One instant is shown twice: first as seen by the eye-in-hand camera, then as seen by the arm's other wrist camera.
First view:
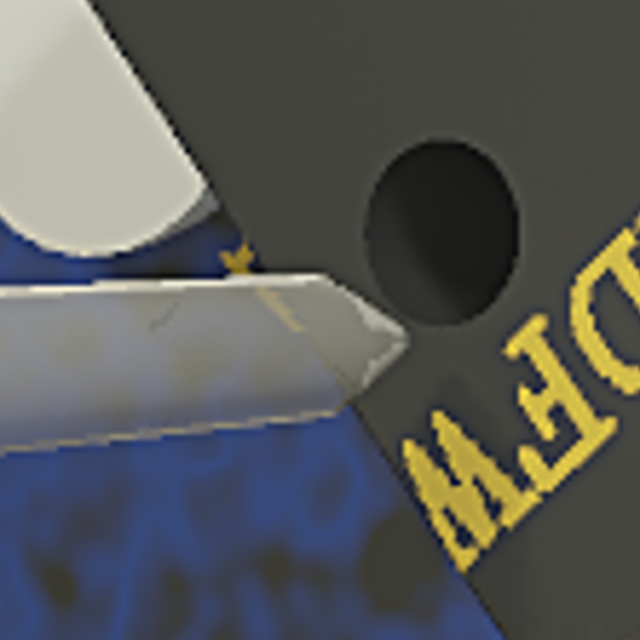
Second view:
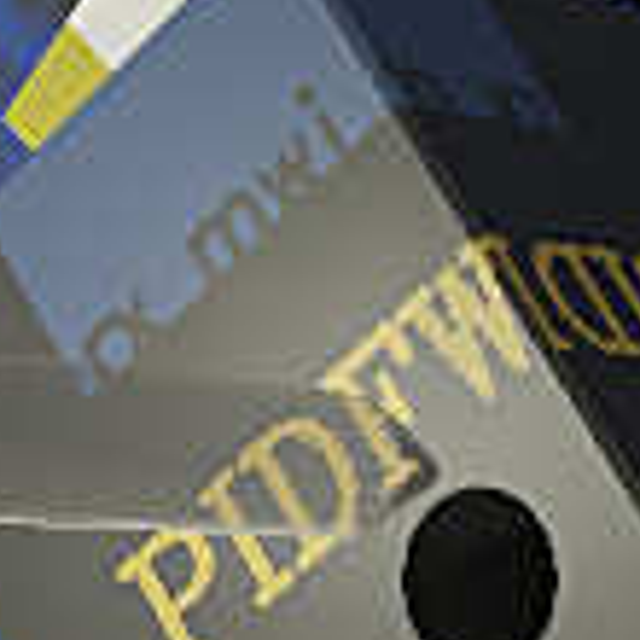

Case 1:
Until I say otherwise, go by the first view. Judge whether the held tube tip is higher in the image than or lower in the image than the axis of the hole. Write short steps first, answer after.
Tip at [392, 340], hole at [441, 233]
Gap along the axis ≈ 5.3 mm
Pushed straight in, it lands at [446, 340]
Its miss has a component of 107.0 px toward the bottom of the picture
Scale that way ≈ 16.23 px/mm
Offset = 107.0 / 16.23 = 6.6 mm
Answer: lower
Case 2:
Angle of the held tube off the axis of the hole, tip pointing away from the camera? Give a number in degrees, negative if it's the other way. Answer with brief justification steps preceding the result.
Tip at [392, 340]
20 mm back along its center line: [160, 358]
If it were straight, that would be at [162, 339]
The difference has a component of 2.2 px further from the camera
At about 14.65 px/mm, that's 2.2 / 14.65 = 0.2 mm
Its rear end leans asin(0.2 / 20) = 1° that way, so its tip points nearer to the camera
Answer: -1
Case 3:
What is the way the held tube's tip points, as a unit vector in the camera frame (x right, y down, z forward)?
[0.42, -0.09, 0.90]
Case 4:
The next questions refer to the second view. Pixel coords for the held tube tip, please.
[424, 472]
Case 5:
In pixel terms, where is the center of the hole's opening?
[478, 580]
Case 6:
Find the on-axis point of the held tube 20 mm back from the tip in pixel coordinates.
[194, 454]
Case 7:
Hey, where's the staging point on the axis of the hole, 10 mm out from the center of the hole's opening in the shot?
[374, 586]
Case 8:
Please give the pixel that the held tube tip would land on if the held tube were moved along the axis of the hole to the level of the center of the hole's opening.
[478, 472]
